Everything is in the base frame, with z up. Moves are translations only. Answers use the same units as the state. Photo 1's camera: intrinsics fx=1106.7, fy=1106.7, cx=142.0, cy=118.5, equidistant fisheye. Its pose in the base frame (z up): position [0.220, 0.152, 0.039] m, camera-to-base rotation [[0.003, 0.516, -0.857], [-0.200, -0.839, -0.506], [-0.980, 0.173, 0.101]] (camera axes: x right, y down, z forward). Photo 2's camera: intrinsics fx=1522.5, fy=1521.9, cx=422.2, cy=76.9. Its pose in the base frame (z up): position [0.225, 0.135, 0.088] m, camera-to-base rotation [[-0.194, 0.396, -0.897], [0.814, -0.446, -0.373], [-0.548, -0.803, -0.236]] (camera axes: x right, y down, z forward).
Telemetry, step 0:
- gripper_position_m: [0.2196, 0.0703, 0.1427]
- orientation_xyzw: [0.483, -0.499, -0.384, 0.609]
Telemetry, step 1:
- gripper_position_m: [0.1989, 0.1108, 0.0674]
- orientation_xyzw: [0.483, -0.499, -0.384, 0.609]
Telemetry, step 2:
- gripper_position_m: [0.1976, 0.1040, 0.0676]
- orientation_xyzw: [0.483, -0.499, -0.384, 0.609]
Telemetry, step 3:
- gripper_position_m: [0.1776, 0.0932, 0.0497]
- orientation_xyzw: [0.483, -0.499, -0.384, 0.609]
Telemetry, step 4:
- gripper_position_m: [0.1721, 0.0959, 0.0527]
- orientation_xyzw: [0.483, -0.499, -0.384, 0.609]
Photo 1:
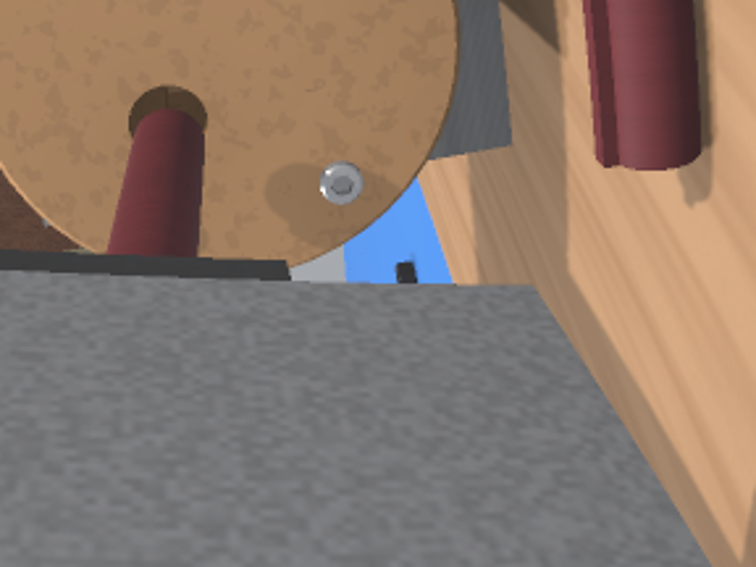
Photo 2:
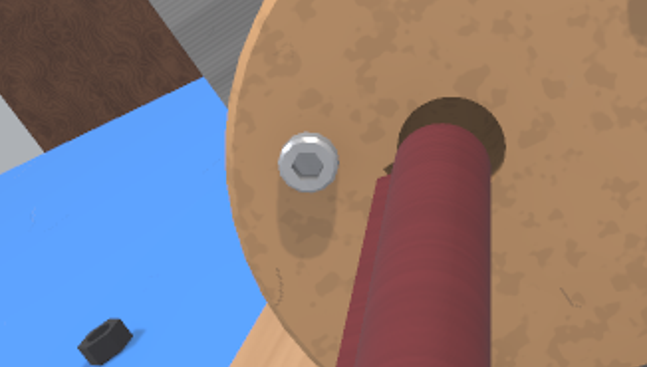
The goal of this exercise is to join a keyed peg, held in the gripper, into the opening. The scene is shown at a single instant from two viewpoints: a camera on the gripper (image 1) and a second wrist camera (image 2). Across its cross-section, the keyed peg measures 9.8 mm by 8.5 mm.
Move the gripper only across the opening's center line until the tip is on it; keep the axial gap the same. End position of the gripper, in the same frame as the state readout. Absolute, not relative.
[0.1719, 0.0968, 0.0527]
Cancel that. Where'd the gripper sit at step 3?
[0.1776, 0.0932, 0.0497]
